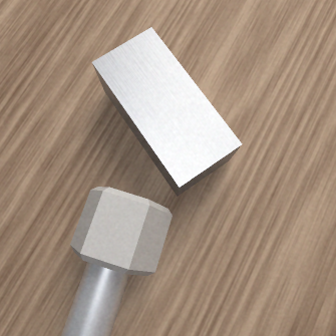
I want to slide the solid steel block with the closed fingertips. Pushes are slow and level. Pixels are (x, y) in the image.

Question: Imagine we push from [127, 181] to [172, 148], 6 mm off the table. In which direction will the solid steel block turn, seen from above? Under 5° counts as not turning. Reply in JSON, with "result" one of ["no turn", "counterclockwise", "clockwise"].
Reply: {"result": "counterclockwise"}
